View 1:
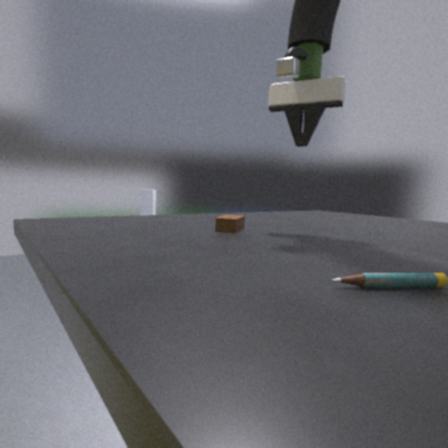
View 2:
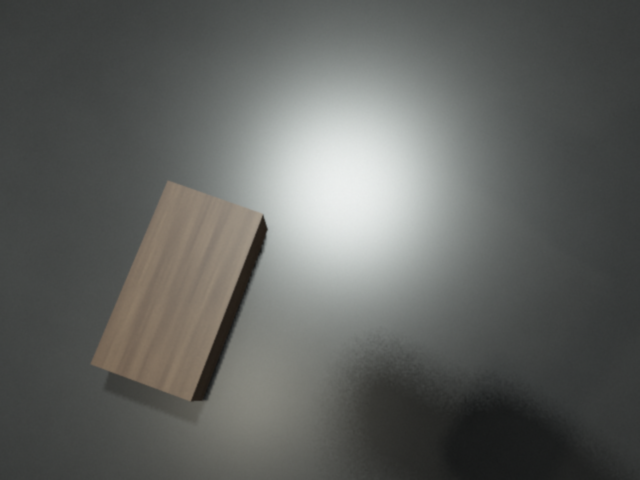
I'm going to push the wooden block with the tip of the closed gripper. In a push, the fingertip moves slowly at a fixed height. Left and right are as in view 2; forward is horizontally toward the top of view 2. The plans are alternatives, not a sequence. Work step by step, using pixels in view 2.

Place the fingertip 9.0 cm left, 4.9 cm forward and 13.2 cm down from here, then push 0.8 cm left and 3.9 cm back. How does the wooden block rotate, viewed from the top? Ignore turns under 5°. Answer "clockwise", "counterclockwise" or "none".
Center of mass: (185, 292)
Path: (271, 125) to (248, 230)
Looking along the push, its line passes 1.8 cm left of the center of mass.
Pushing on the left turns it clockwise.
Answer: clockwise

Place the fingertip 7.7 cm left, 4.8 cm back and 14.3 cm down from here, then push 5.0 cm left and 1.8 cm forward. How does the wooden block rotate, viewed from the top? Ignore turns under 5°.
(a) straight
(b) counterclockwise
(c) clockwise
Center of mass: (185, 292)
Path: (306, 400) to (164, 348)
Looking along the push, its line passes 2.1 cm left of the center of mass.
Pushing on the left turns it clockwise.
Answer: c

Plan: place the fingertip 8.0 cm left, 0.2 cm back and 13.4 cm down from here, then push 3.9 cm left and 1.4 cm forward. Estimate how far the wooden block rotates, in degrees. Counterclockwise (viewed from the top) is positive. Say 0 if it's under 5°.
Center of mass: (185, 292)
Path: (297, 265) to (187, 227)
Looking along the push, its line passes 2.1 cm right of the center of mass.
Pushing on the right turns it counterclockwise.
Answer: 48
